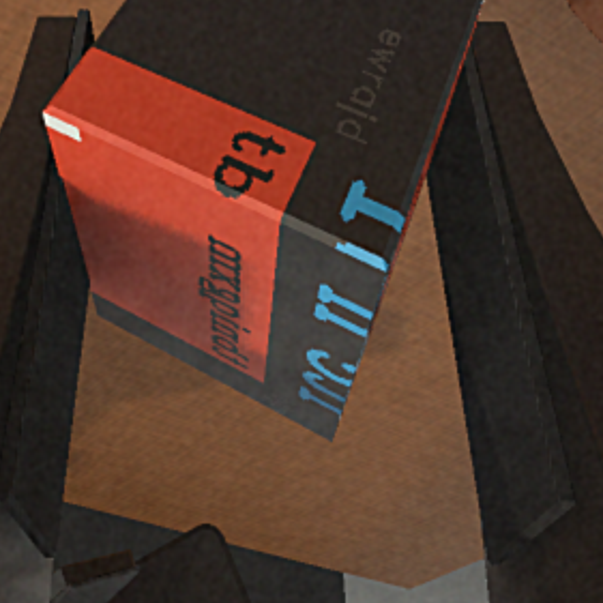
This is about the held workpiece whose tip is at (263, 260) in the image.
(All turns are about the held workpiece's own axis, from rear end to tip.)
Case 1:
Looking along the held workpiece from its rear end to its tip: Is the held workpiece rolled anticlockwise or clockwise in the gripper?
clockwise
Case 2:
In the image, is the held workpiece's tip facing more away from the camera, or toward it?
away
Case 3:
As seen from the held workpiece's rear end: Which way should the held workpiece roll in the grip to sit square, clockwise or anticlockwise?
anticlockwise
